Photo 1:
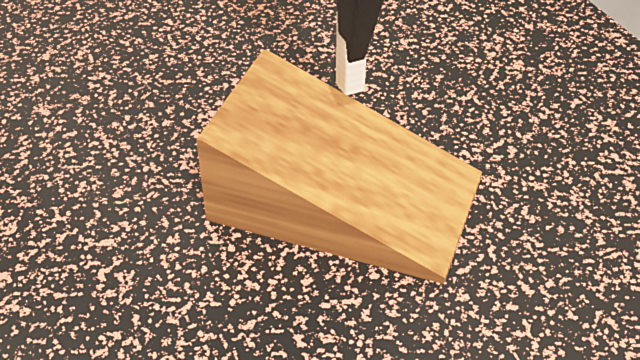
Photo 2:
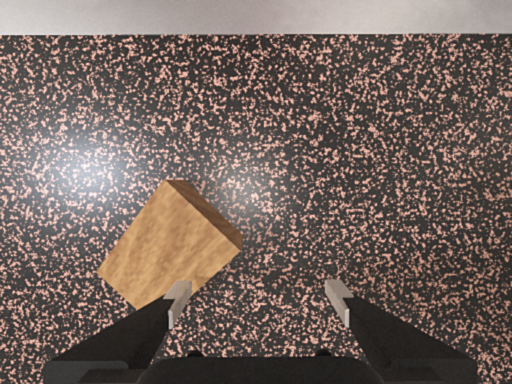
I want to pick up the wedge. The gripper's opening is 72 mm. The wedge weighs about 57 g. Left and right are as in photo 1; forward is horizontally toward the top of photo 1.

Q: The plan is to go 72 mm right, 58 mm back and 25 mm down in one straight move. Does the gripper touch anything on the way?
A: No
